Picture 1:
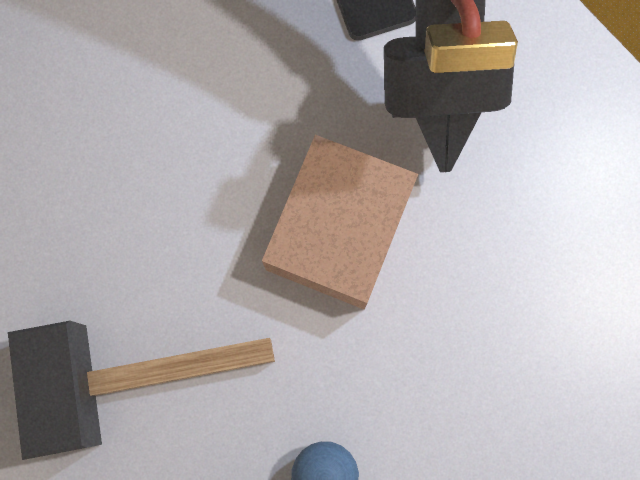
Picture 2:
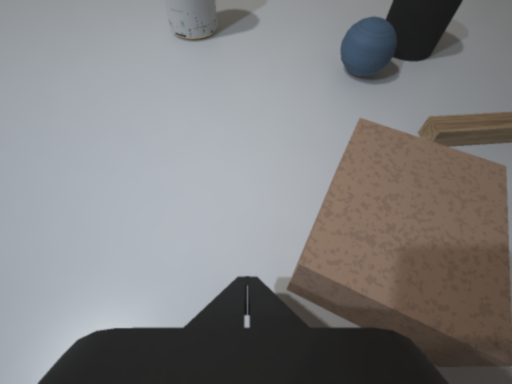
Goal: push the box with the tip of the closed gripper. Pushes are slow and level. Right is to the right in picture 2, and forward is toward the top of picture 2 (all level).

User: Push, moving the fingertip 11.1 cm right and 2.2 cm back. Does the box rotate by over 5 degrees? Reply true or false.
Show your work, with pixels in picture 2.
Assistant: The push goes from (247, 280) to (454, 324).
In picture 2, it goes mostly right.
The center of mass is at (395, 228). Projected to the push's height, it's at (404, 219).
The push's line passes below the center of mass.
Pushing right, below the center of mass, turns it counterclockwise.
Answer: true
